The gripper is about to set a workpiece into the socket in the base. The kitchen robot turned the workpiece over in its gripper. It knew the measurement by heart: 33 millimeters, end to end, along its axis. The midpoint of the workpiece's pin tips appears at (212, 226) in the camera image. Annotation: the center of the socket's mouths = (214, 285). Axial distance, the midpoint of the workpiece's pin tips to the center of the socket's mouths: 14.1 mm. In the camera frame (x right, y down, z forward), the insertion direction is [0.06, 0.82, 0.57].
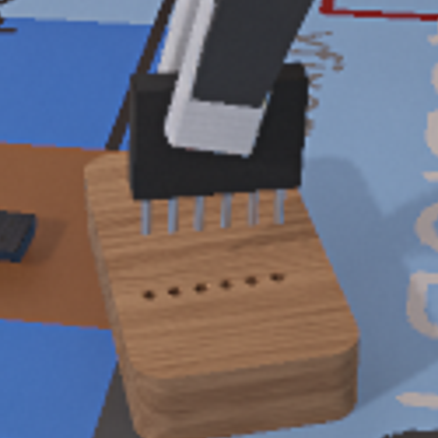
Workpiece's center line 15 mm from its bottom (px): (215, 161)
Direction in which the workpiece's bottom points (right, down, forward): [0.00, 0.81, 0.58]
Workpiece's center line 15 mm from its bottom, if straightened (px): (210, 160)
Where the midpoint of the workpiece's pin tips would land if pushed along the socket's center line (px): (214, 285)
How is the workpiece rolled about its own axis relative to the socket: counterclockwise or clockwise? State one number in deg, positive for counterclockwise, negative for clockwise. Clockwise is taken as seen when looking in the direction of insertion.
0
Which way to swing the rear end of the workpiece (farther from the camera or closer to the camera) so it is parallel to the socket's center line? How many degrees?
Farther, 1 degree
